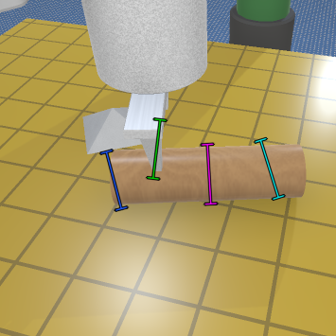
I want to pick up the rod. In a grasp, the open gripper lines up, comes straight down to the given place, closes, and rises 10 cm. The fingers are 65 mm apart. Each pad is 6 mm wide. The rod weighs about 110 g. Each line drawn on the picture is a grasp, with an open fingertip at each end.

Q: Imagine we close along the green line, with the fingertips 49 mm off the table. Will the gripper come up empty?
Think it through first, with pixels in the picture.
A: Open fingertips: [160, 119] and [153, 178]
Way in: clear.
Between the pads: nothing. They close 8 mm short of it.
Answer: Yes
